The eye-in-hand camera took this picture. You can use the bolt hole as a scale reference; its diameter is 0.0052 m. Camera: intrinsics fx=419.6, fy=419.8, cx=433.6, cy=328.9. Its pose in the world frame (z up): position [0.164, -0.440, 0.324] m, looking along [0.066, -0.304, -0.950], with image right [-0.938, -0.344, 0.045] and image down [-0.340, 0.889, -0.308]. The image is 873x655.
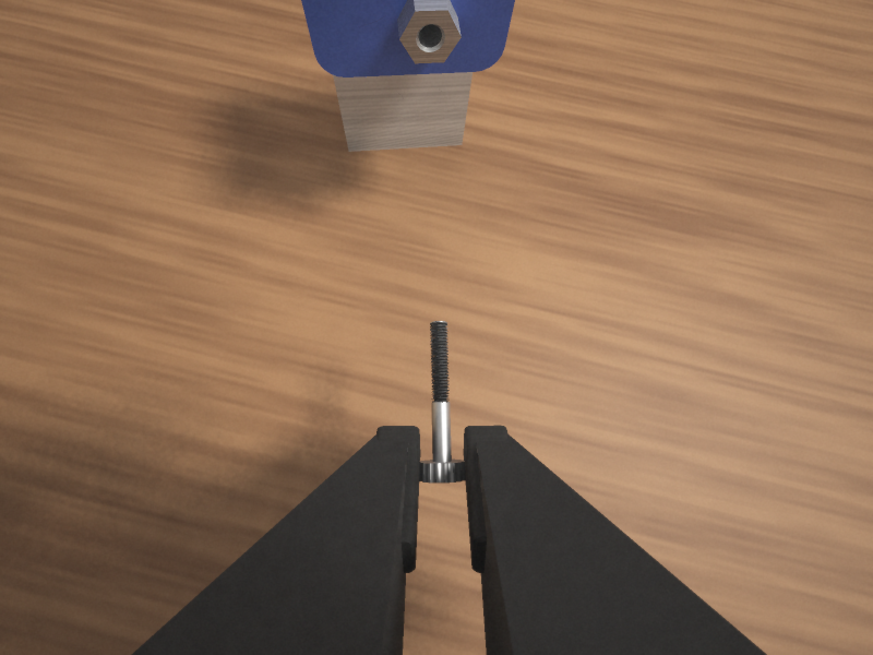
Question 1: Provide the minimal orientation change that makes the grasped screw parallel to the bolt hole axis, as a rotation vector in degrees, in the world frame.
[5, 2, 5]
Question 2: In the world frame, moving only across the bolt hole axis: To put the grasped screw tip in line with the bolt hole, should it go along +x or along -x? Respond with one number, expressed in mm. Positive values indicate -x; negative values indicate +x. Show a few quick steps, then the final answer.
Move right ≈ 6.2 mm, along [-0.89, -0.44, 0.13]
Move to the far side ≈ -17.9 mm, along [-0.12, -0.06, -0.99]
x: 6.2 × -0.89 + -17.9 × -0.12 = -3.4 mm
So: 3.4
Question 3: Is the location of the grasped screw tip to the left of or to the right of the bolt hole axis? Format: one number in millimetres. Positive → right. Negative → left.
-6.2
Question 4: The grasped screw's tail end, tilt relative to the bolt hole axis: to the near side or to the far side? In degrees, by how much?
5° to the far side
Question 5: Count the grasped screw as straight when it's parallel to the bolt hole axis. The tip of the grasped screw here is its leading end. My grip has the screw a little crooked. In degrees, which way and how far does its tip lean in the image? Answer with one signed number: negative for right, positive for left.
-5°
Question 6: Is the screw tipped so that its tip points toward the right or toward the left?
Its tip points toward the right.
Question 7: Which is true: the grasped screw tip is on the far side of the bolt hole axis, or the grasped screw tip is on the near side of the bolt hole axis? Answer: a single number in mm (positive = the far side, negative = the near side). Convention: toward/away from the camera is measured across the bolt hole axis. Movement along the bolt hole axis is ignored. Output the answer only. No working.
17.9
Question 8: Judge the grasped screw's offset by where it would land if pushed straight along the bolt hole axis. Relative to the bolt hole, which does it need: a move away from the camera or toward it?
toward
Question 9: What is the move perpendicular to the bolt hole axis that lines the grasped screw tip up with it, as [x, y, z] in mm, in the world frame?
[-3.4, -1.7, 18.5]
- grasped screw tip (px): (438, 322)
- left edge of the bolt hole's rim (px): (418, 40)
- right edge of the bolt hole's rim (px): (442, 36)
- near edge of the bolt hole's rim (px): (429, 27)
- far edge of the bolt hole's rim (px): (431, 49)
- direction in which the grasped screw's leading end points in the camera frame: [-0.02, -0.98, 0.21]
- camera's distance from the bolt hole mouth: 11.2 cm
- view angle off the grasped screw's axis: 77°
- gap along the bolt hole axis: 59.4 mm
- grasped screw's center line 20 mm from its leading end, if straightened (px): (449, 415)
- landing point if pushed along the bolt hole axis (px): (413, 107)
